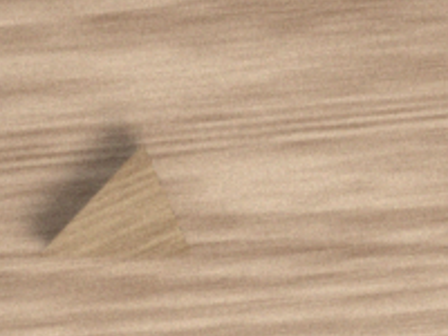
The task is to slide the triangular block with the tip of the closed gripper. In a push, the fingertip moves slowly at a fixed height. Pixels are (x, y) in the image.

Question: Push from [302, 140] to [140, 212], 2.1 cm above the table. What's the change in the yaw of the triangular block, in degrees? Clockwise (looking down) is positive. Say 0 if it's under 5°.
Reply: 0
